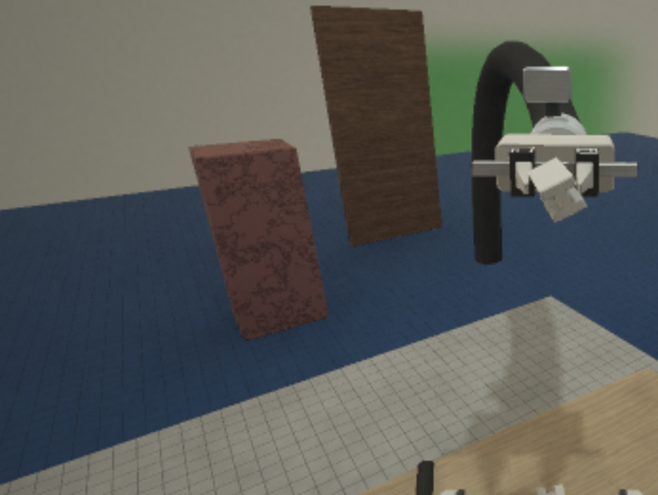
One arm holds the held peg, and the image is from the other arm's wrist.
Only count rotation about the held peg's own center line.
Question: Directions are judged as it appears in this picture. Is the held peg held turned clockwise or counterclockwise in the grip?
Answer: counterclockwise

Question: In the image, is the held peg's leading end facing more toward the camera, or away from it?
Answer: toward

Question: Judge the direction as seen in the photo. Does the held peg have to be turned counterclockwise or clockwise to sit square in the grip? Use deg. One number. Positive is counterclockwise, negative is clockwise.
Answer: -25

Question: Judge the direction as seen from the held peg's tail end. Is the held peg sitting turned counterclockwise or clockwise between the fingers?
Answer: clockwise
